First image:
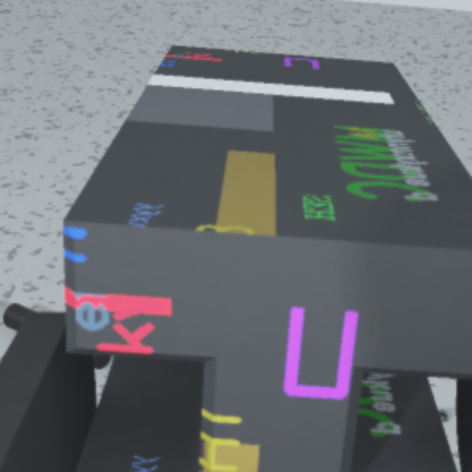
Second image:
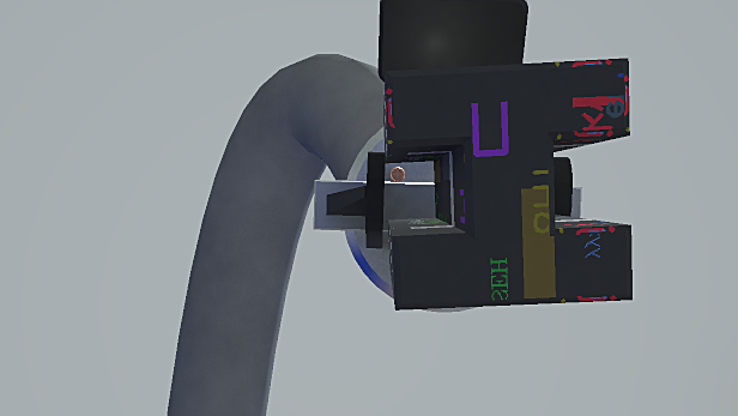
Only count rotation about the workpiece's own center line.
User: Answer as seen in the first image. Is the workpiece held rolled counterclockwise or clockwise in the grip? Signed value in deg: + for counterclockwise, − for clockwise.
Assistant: -4
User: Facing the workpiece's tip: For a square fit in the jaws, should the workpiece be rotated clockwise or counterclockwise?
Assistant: Clockwise
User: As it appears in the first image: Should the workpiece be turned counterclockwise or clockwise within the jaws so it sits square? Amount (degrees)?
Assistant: 4° counterclockwise
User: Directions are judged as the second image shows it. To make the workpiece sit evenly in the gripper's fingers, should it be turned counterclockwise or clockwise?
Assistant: Clockwise
